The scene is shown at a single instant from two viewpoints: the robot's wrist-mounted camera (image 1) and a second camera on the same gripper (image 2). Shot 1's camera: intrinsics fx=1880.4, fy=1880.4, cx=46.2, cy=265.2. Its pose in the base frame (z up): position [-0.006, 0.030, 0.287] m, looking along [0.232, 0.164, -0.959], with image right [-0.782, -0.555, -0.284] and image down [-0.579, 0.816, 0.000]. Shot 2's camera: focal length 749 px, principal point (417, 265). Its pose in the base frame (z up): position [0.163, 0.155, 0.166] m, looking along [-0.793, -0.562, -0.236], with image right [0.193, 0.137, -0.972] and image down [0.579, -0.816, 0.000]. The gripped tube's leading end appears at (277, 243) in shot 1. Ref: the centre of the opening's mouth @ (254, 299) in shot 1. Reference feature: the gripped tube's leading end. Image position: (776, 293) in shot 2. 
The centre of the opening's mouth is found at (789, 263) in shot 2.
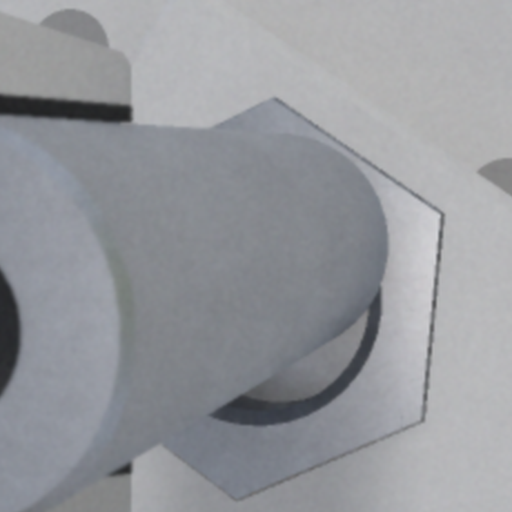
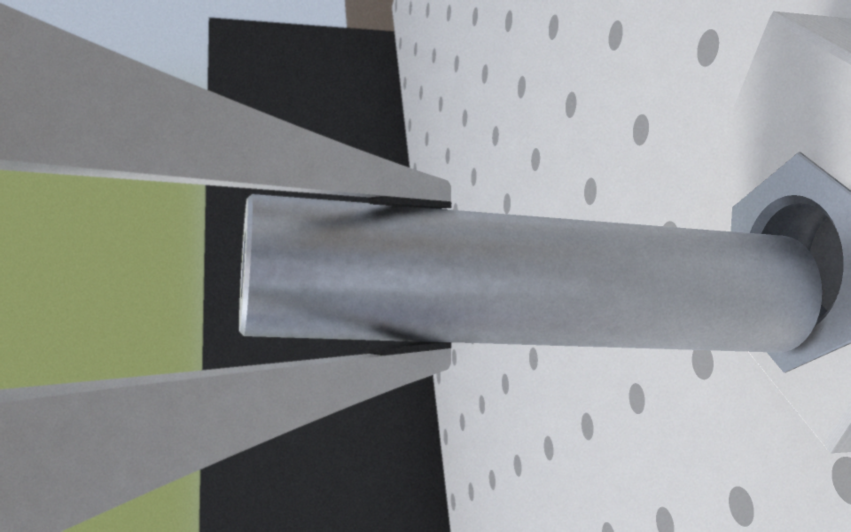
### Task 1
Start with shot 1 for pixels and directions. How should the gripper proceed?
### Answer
Swing the gripped tube's tail end 3° up in the image, pivoting on its tip. Shift the gripped tube 3.4 mm left and 7.8 mm down in the image. Then slide it straight in.
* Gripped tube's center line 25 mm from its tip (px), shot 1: (241, 252)
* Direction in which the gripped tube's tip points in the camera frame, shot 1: [0.30, -0.06, 0.95]
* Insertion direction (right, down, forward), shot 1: [0.28, 0.00, 0.96]
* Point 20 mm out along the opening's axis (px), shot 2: (720, 263)
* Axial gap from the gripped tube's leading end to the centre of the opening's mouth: 1.0 mm
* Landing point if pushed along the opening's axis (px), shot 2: (780, 293)
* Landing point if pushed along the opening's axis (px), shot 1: (278, 243)
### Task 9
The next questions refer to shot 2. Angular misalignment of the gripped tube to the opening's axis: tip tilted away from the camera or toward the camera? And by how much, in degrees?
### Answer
1° away
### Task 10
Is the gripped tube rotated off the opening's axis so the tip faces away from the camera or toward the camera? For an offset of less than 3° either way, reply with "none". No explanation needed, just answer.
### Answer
none
